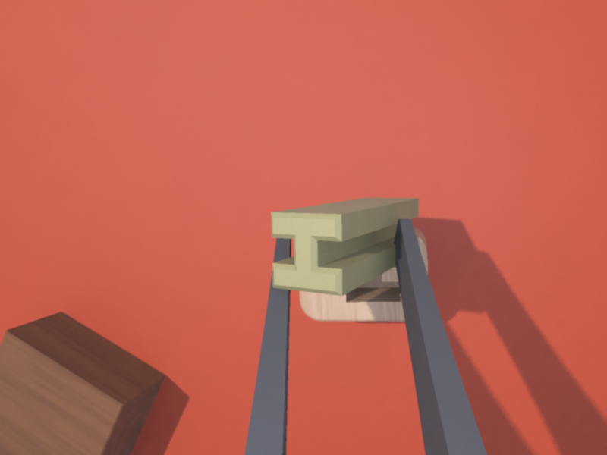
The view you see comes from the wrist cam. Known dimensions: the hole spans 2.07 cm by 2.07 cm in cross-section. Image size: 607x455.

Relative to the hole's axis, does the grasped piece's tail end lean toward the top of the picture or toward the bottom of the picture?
down
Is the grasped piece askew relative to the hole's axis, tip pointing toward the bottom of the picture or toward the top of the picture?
up
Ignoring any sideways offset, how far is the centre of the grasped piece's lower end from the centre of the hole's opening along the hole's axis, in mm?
Hard to tell when looking along the axis: probably 0 to 12 mm. A look from the side would settle it.
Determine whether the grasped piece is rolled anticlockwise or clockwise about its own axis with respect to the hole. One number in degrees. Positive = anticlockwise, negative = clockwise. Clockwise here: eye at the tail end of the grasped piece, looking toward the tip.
-3
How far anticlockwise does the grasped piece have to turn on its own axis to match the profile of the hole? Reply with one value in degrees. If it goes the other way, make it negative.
3
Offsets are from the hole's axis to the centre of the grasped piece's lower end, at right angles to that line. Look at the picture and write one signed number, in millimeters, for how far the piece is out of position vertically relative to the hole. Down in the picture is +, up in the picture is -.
-20 mm
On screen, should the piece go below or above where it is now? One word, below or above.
below
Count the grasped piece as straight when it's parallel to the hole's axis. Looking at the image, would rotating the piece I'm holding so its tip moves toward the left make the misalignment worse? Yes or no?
No
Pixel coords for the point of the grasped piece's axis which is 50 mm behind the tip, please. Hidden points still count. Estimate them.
(332, 244)
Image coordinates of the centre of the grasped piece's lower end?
(392, 224)
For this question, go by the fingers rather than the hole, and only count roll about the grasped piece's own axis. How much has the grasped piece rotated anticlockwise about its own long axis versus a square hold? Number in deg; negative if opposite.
1
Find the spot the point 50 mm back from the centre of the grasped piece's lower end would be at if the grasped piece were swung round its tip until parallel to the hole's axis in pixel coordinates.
(379, 238)
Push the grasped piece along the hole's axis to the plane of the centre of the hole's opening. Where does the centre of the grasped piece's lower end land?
(393, 223)
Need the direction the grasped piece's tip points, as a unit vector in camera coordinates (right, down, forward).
[0.48, -0.11, 0.87]
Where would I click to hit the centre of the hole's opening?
(371, 275)
